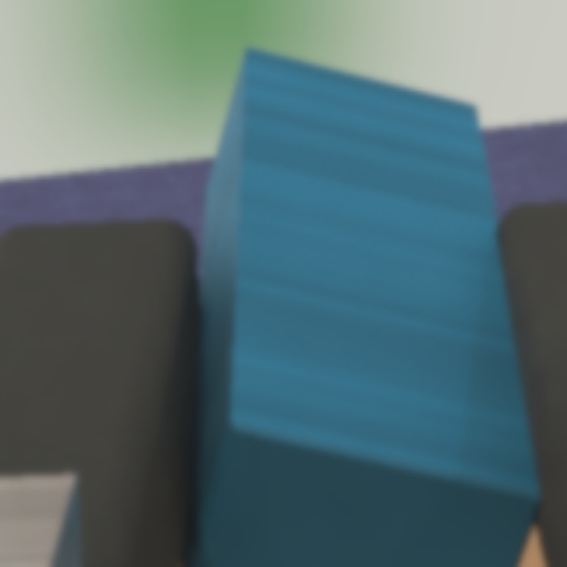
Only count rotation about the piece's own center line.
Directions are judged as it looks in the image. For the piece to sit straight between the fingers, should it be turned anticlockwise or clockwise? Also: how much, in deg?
anticlockwise, 18°
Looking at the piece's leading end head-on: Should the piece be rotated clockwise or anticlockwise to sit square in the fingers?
clockwise
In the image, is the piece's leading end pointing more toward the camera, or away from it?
away
